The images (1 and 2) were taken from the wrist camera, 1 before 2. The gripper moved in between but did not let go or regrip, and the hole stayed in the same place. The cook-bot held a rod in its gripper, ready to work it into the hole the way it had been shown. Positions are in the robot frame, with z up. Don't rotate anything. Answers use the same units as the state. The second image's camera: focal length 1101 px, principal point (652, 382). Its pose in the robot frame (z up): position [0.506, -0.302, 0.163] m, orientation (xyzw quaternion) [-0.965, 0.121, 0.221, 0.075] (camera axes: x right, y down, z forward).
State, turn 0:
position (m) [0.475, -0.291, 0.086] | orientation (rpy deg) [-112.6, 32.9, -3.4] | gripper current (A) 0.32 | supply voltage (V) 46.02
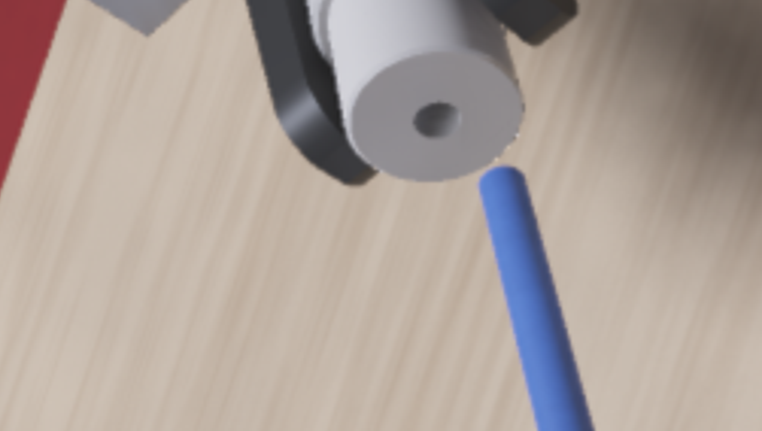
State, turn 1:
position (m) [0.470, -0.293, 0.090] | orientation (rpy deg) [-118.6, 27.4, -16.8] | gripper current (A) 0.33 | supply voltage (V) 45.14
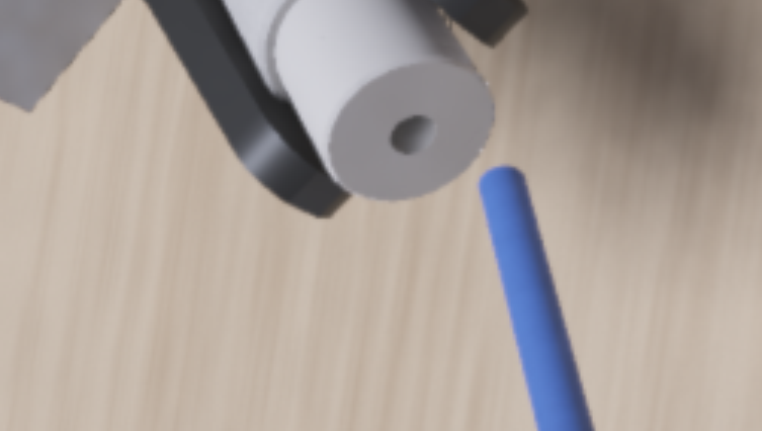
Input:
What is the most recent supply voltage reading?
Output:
45.14 V
